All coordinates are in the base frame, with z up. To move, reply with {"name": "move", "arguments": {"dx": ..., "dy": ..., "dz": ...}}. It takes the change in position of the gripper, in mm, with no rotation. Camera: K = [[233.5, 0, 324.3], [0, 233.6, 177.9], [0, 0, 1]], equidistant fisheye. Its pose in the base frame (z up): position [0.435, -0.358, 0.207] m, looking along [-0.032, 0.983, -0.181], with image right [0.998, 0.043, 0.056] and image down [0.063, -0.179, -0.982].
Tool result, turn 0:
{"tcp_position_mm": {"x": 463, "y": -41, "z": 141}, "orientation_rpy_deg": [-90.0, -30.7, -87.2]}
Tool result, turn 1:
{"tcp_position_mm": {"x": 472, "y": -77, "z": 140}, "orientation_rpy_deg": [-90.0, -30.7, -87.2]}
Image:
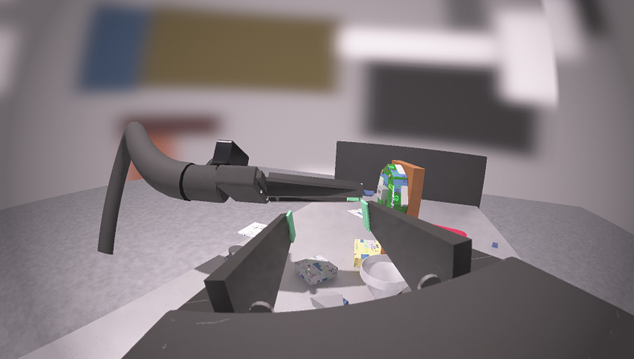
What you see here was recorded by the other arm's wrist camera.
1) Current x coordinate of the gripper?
472 mm

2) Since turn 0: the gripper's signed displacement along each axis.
{"x": 9, "y": -36, "z": -1}
